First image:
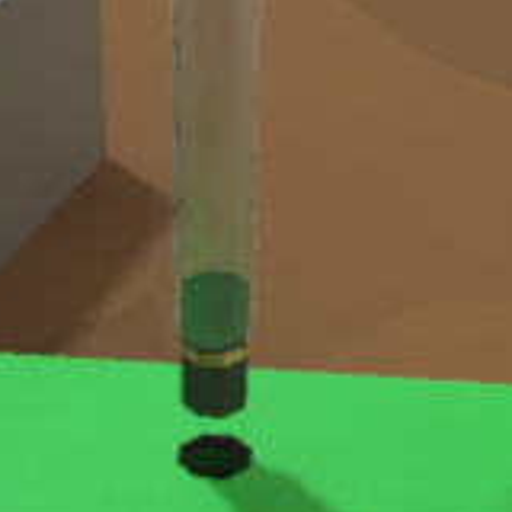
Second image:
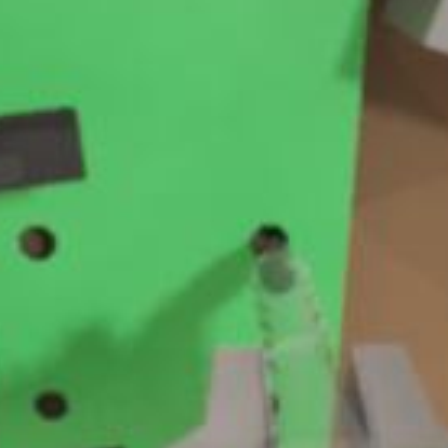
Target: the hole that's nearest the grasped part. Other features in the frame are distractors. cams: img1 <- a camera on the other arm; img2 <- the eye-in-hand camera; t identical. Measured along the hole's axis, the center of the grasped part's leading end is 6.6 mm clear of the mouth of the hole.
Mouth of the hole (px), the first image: (214, 455)
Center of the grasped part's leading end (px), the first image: (214, 399)
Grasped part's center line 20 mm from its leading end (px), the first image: (215, 211)
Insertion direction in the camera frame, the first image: [-0.01, 0.78, 0.63]
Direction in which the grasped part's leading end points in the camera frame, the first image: [-0.01, 0.78, 0.63]
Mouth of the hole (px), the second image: (269, 241)
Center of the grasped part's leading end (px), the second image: (272, 253)
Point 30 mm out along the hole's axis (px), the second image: (285, 304)
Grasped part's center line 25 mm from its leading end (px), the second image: (286, 308)
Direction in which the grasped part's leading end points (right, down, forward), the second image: [0.00, -0.49, 0.87]
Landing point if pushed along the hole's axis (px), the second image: (269, 241)
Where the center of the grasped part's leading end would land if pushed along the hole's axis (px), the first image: (214, 455)
